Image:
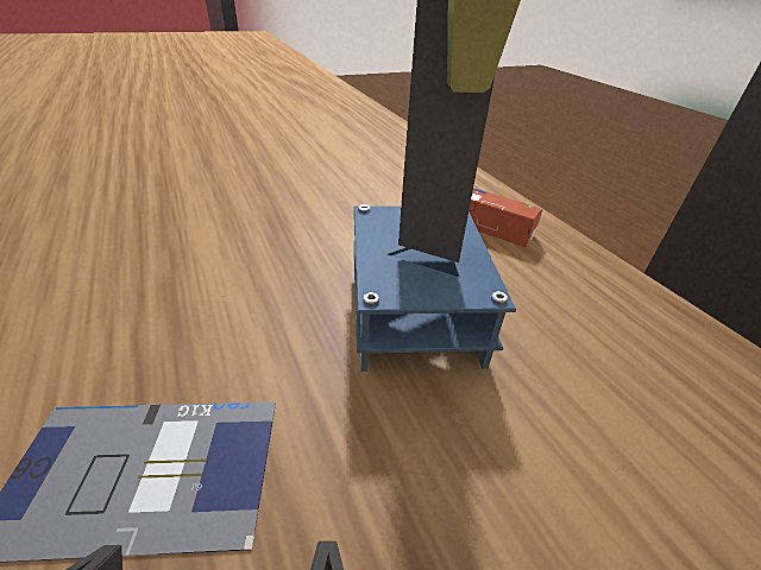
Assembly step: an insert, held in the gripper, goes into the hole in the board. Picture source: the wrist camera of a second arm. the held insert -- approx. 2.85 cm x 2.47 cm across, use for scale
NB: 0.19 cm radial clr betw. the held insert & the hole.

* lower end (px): (434, 244)
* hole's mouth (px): (430, 254)
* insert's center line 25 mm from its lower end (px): (441, 194)
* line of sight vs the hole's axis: 57 degrees
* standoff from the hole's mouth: 5.2 mm
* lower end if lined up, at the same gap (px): (431, 244)
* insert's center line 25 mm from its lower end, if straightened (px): (441, 194)
